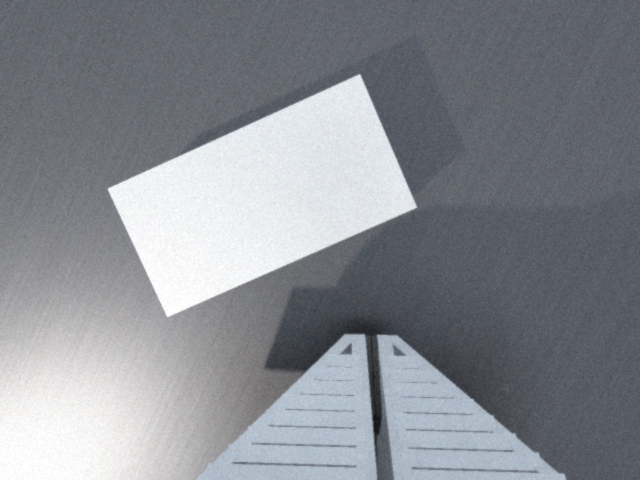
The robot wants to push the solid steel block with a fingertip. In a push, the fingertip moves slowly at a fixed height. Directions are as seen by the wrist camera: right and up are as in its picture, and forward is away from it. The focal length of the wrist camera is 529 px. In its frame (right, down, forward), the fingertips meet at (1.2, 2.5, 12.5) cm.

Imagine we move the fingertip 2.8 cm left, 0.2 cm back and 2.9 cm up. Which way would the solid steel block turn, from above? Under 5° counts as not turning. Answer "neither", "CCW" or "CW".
CW

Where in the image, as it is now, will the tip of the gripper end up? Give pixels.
(251, 224)

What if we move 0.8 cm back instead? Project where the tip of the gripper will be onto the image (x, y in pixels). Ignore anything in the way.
(373, 352)
